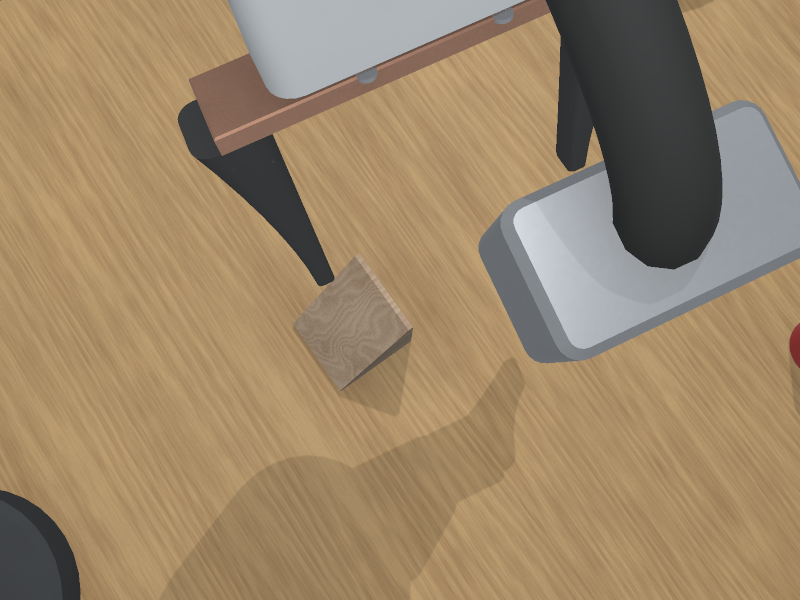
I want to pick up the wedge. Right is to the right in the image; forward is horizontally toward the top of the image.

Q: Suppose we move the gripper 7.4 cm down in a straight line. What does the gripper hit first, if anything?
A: The wedge
